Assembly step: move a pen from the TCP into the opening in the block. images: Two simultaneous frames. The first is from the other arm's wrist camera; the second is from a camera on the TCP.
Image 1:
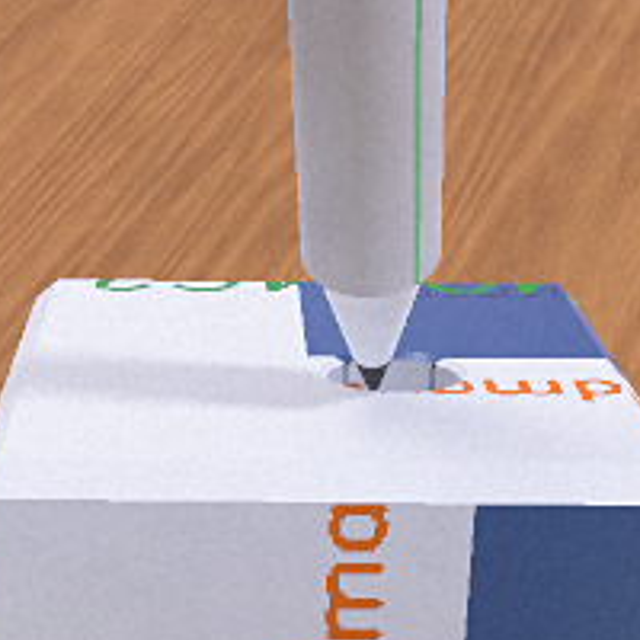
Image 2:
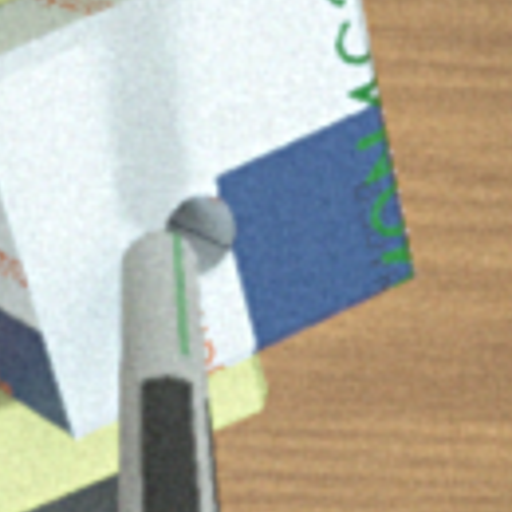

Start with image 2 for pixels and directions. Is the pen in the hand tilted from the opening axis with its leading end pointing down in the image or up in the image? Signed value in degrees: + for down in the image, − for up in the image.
-14
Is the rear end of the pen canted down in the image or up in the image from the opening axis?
Down
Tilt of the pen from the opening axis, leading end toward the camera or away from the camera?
Away
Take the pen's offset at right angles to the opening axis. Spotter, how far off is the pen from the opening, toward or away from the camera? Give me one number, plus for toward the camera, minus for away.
+4.7 mm
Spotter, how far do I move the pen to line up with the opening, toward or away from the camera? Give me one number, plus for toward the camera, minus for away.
-4.7 mm
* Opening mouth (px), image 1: (393, 370)
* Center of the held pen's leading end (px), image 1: (373, 386)
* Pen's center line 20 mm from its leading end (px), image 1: (368, 96)
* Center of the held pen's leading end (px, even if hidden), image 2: (157, 241)
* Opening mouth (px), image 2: (200, 236)
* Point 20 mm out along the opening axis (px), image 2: (296, 279)
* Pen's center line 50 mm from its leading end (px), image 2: (164, 406)
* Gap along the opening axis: 0.5 mm
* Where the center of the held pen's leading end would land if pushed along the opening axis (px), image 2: (155, 240)
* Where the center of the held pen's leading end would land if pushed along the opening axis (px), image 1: (372, 394)
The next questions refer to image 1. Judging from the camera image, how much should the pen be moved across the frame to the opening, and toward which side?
1.2 mm toward the right
